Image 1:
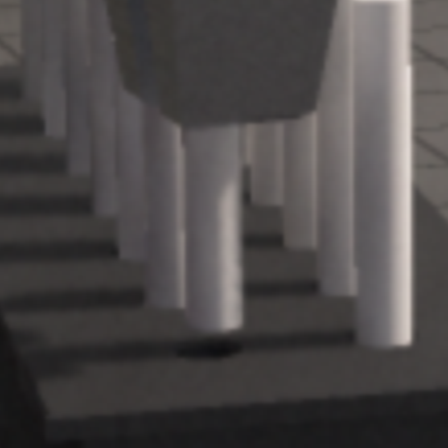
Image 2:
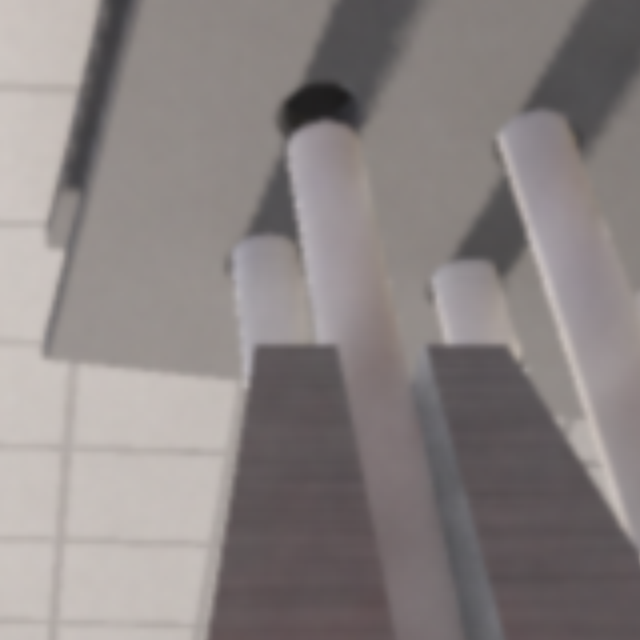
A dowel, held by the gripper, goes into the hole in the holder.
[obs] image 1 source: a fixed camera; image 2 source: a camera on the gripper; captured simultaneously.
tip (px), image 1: (214, 322)
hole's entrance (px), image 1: (205, 348)
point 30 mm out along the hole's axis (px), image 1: (198, 6)
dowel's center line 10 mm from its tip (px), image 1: (211, 210)
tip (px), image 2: (323, 148)
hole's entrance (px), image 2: (320, 115)
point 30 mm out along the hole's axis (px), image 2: (398, 531)
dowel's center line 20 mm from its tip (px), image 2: (372, 409)
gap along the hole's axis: 2.3 mm
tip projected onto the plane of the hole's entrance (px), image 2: (319, 123)
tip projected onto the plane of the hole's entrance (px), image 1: (214, 347)
